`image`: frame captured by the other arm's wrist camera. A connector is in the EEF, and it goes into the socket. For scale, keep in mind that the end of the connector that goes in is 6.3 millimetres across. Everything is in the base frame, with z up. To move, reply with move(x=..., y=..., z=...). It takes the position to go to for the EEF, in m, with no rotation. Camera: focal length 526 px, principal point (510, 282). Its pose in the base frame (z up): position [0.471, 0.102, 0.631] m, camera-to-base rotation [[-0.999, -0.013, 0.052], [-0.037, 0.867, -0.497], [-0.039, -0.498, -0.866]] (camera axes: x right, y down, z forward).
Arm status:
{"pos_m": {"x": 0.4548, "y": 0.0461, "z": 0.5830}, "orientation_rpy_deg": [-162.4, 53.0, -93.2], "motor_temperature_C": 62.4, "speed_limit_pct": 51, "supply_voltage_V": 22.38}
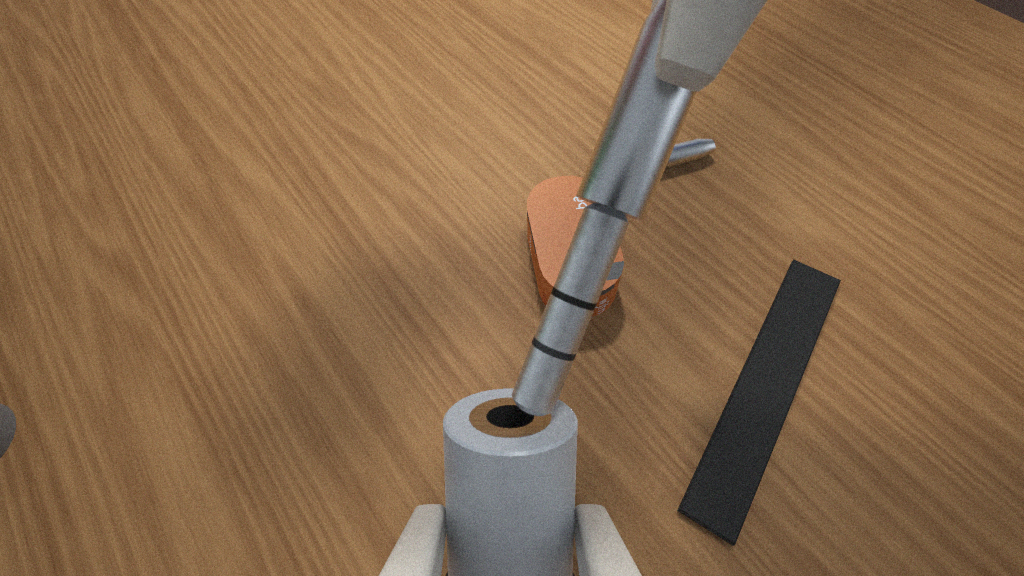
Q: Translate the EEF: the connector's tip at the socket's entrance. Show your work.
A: Now at {"x": 0.4548, "y": 0.0461, "z": 0.5830}
Move by {"x": 0.0030, "y": 0.0003, "z": -0.0036}
x: 0.4548 + 0.0030 = 0.4578
y: 0.0461 + 0.0003 = 0.0464
z: 0.5830 - 0.0036 = 0.5794
Answer: move(x=0.4578, y=0.0464, z=0.5794)
